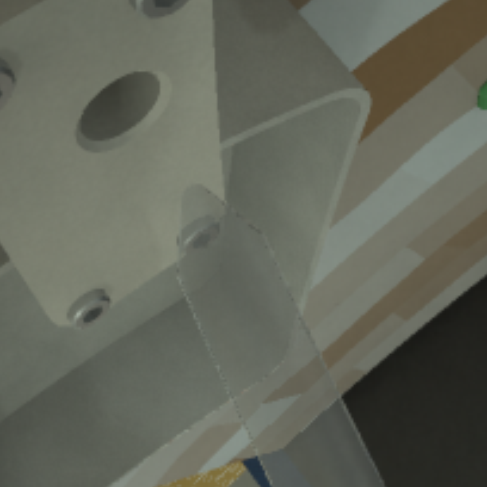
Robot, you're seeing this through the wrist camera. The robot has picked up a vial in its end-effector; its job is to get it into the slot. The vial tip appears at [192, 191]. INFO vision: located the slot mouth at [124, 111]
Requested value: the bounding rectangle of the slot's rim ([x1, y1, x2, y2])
[83, 76, 164, 145]

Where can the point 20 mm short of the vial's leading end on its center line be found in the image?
[265, 353]

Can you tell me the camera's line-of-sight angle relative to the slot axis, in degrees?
54

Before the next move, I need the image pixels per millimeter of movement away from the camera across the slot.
4.9

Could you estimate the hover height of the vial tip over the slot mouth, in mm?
16

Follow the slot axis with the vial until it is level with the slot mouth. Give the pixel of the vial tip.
[123, 97]

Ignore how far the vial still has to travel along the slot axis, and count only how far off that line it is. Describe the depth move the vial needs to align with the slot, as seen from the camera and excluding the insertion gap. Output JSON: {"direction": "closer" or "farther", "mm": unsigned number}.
{"direction": "farther", "mm": 2}

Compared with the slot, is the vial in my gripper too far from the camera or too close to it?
It's too close to the camera.

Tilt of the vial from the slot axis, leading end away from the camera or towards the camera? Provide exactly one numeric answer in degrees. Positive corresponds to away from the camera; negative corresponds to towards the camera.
2

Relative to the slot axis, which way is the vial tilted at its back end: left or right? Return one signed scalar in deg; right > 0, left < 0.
-11

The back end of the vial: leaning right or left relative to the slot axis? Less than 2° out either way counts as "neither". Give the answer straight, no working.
Left
